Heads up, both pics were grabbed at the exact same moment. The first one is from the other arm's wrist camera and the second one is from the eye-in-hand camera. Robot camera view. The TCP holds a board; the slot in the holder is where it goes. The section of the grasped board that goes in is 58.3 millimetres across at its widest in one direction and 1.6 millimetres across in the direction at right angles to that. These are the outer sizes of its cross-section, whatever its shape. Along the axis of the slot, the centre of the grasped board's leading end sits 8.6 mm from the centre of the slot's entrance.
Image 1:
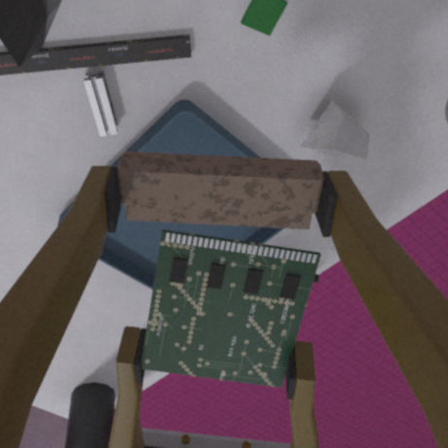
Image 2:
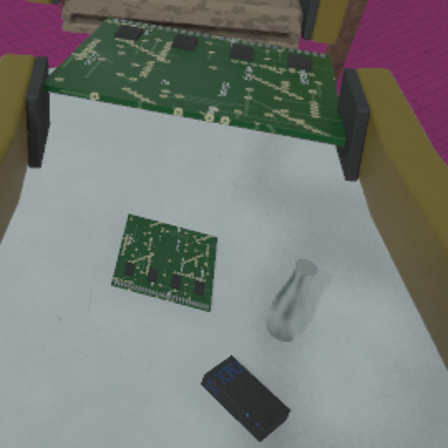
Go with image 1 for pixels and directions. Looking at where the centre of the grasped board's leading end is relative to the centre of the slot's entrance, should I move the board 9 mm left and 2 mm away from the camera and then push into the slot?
No. Swing the board's tail end 7.1° right and 13.1° away from the camera, pivoting on its leading end. Then make that move, and slide it straight in.
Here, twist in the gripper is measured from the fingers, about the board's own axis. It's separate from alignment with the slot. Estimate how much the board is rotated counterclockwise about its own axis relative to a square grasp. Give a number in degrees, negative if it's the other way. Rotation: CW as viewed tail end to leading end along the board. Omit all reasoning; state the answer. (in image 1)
-5.8
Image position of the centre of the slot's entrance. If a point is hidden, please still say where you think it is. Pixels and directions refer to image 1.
[217, 217]
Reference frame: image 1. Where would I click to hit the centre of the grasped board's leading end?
[242, 241]
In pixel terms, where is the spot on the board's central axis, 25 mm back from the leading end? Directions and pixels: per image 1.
[229, 298]
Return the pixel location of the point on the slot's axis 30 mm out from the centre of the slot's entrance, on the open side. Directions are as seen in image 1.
[214, 276]
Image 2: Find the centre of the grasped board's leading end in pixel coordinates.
[217, 38]
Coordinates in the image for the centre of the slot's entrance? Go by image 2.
[180, 29]
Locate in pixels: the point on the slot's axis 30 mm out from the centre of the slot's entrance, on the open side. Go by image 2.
[179, 83]
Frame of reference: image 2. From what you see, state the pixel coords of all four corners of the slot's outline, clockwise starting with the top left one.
[72, 14], [290, 35], [289, 43], [71, 23]
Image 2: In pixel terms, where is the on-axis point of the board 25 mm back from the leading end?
[208, 62]
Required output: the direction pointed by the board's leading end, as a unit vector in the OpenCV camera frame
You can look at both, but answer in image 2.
[0.18, -0.22, 0.96]
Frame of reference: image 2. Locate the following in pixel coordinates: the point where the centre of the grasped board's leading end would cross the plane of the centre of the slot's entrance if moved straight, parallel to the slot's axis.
[216, 24]
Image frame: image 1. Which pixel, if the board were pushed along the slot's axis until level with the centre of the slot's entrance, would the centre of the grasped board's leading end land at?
[243, 223]
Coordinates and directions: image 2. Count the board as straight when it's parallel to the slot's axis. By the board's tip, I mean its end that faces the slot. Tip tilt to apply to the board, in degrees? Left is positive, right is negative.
+6.1°
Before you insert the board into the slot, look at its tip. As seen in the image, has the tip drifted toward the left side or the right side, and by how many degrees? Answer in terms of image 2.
The right side, 6.1 degrees
